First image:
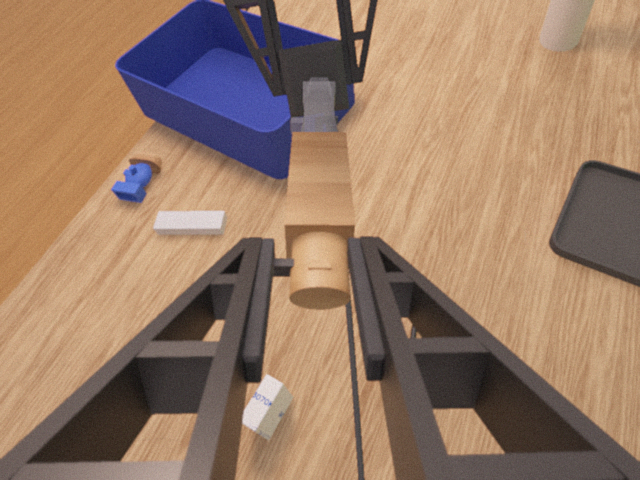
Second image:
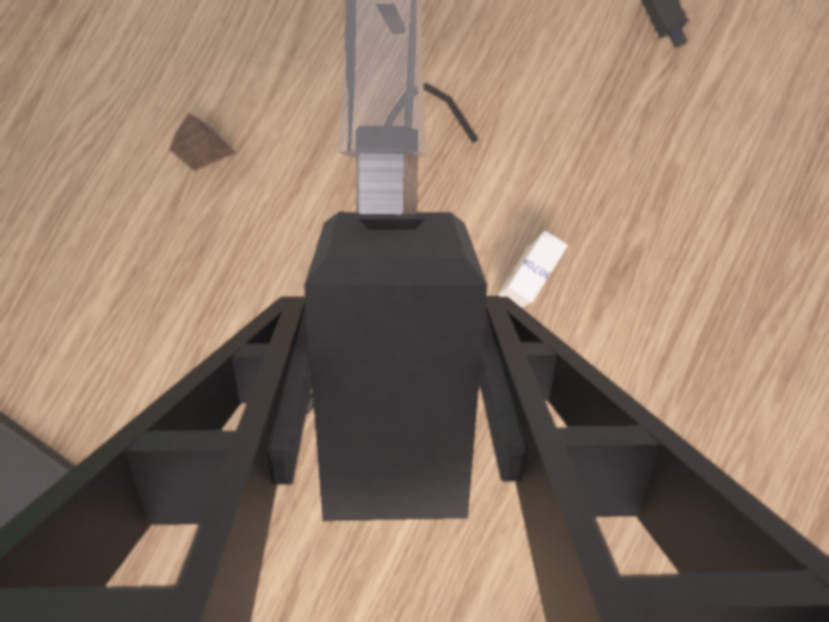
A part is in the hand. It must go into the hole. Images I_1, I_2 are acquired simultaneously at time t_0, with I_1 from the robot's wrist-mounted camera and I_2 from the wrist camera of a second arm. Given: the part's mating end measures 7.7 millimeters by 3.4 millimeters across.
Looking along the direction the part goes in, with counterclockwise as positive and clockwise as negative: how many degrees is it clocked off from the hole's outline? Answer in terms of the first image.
-10°
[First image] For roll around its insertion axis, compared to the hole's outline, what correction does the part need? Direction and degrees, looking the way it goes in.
Counterclockwise 10°
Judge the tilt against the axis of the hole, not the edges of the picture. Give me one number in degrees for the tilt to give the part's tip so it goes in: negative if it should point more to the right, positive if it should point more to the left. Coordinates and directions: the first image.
-2°
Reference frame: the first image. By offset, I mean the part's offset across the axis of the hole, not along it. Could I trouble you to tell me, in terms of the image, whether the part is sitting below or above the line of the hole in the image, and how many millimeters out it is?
Above, 2.4 mm
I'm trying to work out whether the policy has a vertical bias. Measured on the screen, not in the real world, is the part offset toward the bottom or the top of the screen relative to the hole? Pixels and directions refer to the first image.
Top
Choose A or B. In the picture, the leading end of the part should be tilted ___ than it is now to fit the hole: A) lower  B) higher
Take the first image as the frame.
A
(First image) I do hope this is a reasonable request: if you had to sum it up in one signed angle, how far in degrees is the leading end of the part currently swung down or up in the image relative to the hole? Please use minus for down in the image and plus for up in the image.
+17°
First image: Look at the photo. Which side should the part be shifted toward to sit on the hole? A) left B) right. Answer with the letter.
A
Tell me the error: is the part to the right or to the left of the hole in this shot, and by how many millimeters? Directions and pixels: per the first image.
To the right, 0.6 millimeters
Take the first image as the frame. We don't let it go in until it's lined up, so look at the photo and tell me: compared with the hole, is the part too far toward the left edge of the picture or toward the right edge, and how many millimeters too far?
Toward the right edge, 0.6 mm
